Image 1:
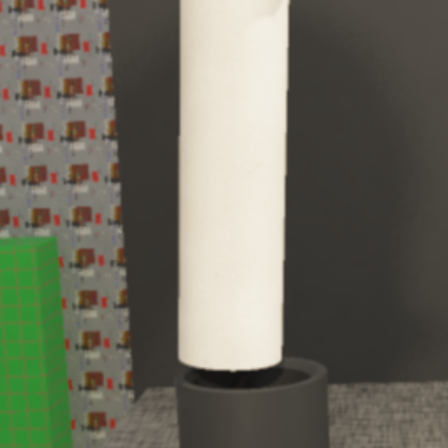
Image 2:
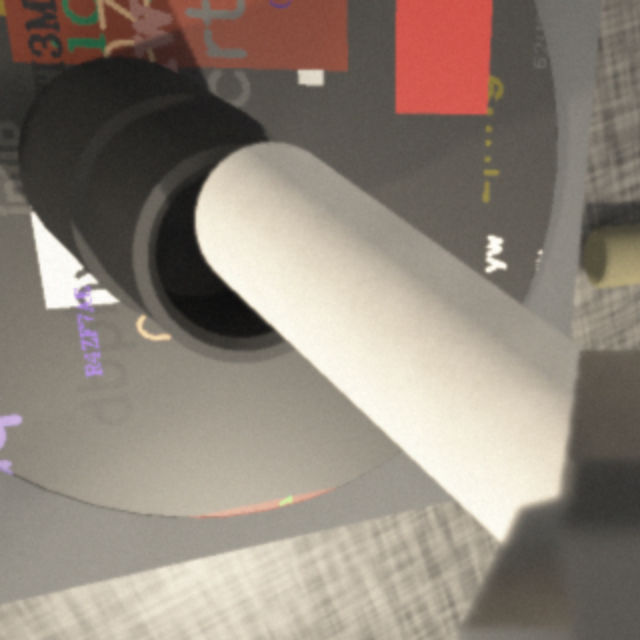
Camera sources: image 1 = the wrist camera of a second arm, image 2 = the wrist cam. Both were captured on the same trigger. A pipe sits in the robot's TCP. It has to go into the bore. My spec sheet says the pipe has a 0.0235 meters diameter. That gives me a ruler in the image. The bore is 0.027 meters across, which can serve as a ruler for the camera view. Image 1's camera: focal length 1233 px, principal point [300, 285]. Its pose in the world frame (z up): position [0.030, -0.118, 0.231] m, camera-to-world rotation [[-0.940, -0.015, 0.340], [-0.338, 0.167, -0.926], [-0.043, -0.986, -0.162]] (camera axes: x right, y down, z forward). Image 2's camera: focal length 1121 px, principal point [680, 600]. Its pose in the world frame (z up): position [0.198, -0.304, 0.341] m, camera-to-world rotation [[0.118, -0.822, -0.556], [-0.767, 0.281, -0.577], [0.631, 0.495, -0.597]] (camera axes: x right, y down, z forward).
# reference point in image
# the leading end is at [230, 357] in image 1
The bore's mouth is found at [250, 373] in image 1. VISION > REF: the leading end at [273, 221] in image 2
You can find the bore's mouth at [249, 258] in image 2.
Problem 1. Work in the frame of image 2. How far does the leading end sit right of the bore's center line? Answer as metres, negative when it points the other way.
0.0042
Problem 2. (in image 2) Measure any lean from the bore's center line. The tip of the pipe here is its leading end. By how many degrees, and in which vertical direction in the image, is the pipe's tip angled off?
3.8° up
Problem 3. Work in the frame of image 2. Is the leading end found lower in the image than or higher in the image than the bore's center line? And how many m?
0.0058 m higher
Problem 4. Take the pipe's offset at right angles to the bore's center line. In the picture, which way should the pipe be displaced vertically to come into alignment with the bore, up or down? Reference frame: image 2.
Down
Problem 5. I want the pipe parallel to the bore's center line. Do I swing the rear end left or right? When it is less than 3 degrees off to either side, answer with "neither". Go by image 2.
neither
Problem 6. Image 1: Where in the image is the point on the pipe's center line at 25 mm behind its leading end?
[231, 249]
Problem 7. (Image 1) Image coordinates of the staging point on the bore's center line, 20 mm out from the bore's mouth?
[246, 285]
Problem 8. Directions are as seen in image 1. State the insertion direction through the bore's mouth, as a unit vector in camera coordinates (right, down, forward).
[0.04, 0.99, 0.16]
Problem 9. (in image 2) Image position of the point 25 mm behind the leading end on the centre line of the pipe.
[349, 283]
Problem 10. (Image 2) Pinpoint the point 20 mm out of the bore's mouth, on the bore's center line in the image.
[303, 301]
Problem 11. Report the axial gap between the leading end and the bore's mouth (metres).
0.0027
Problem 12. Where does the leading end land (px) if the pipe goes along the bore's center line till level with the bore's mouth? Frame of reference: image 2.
[265, 215]
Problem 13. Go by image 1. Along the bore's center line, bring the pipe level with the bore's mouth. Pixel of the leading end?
[230, 368]
